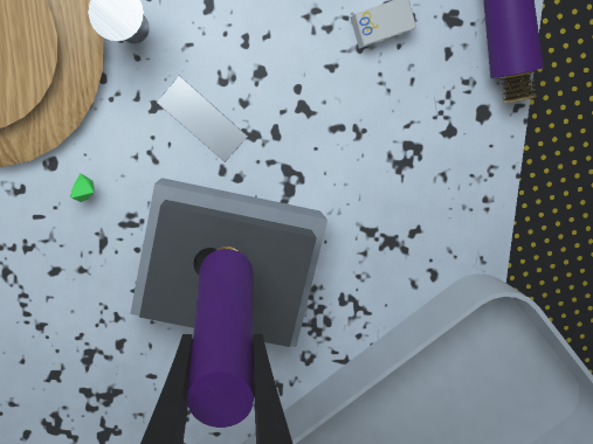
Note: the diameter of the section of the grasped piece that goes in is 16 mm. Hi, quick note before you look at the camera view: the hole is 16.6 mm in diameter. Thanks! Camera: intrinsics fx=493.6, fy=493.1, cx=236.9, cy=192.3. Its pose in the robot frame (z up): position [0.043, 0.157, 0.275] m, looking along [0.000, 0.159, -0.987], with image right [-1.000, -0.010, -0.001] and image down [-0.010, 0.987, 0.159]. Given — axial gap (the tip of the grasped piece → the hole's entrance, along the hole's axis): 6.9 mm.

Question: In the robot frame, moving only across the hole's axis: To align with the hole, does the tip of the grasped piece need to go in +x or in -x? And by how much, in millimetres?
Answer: +x, 8 mm
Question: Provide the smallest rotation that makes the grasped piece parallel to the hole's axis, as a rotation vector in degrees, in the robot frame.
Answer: [7, 0, 0]
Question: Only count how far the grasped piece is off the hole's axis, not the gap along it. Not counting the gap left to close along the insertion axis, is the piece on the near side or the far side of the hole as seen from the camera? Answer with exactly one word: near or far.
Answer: near
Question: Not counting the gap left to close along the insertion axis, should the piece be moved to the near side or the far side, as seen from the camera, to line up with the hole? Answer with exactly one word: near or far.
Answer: far
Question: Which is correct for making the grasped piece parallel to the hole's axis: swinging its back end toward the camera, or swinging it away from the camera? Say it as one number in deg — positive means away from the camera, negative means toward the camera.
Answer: -7
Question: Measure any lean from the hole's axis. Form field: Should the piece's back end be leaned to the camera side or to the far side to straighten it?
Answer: The back end should be leaned 7° to the camera side.
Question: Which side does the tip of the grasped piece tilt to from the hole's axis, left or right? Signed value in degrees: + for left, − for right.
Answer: 1
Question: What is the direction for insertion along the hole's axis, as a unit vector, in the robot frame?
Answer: [0.00, 0.00, -1.00]
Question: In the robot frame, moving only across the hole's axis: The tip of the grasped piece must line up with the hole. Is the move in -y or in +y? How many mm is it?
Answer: +y, 4 mm
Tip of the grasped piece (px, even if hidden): (227, 260)
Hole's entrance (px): (210, 264)
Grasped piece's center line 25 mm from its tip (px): (225, 285)
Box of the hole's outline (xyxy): [193, 247, 227, 280]
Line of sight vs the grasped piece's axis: 25°
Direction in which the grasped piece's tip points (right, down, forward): [0.00, -0.29, 0.96]
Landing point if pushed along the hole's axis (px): (227, 256)
